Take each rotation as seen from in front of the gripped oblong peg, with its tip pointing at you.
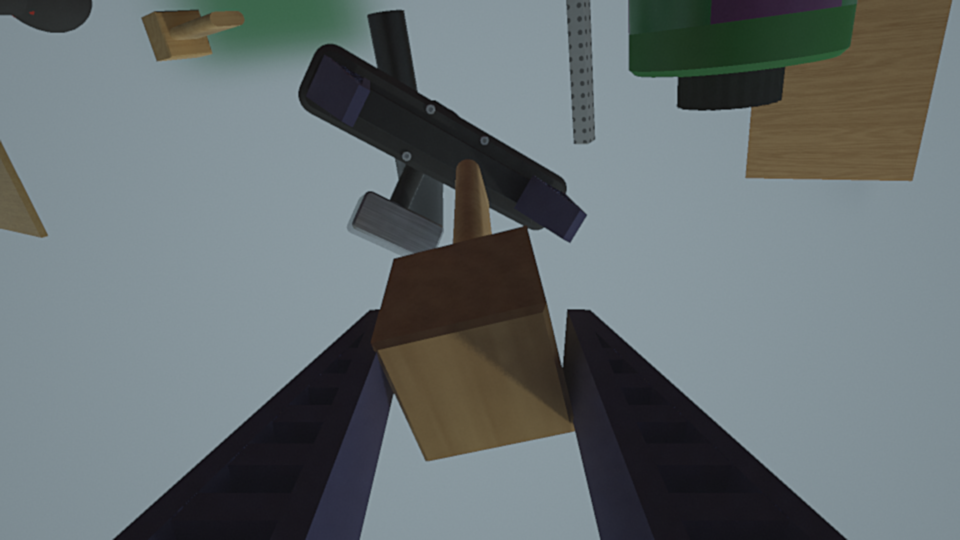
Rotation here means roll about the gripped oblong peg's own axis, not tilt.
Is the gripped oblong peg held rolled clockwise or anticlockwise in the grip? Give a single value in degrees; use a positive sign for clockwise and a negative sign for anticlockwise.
14.7
